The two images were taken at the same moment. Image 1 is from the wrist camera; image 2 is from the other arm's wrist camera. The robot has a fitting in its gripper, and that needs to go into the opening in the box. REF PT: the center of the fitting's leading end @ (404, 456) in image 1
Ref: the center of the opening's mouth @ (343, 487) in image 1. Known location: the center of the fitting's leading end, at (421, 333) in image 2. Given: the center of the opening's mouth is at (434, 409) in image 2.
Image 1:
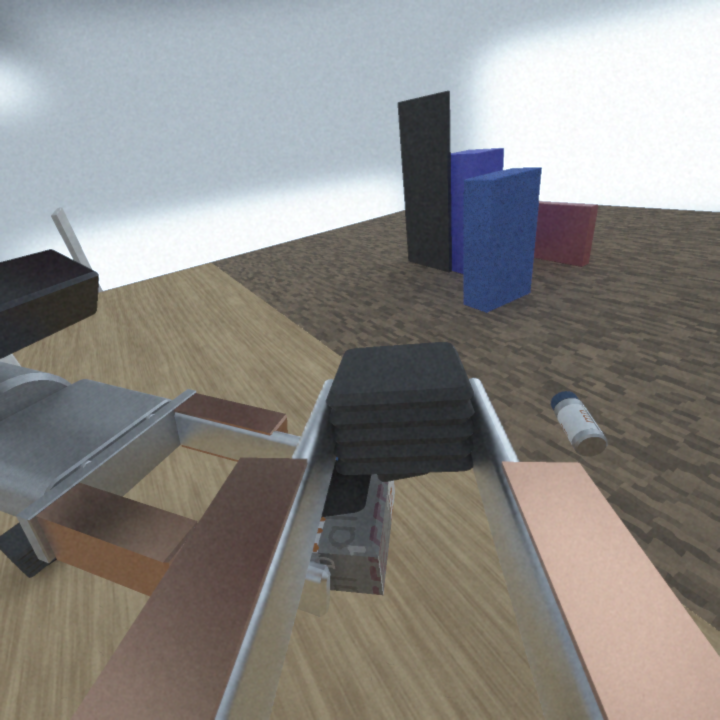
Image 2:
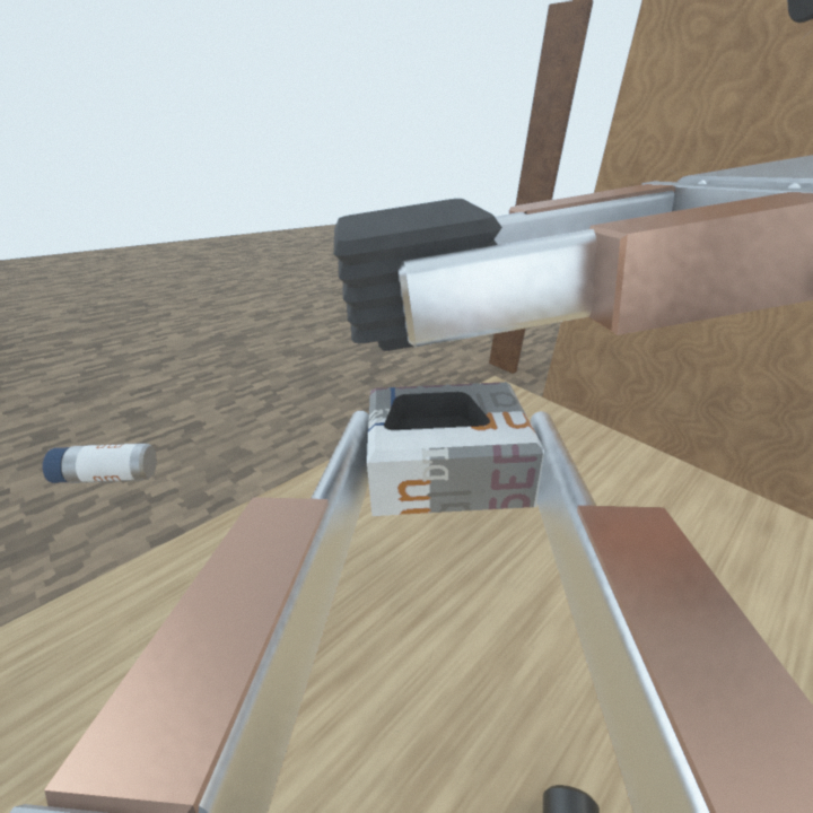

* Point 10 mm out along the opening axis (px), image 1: (339, 466)
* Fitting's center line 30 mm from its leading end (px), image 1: (398, 380)
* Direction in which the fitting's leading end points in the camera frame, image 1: [0.11, 0.93, 0.35]
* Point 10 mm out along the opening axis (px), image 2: (434, 379)
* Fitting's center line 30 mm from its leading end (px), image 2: (410, 237)
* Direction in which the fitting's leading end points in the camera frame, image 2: [0.13, 0.83, 0.54]
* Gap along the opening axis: 14.0 mm
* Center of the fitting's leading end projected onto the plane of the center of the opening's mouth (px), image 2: (421, 372)
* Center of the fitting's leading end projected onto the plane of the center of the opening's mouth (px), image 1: (407, 486)
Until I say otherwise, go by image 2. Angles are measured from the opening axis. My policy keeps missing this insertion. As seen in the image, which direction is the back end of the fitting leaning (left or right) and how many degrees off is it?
Left, 5 degrees
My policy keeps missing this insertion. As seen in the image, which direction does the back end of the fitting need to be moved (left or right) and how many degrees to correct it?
Right, 5 degrees
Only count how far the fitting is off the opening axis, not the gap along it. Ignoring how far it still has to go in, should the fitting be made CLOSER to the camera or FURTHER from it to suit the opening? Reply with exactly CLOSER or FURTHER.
CLOSER
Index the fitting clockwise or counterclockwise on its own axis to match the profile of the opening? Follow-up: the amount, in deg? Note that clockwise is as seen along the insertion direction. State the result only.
Clockwise, 5 degrees
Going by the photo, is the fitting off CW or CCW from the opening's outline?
It's off 5° CCW.
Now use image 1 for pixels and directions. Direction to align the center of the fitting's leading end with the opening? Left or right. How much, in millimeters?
Left, 23.9 mm
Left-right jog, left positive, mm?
23.9 mm
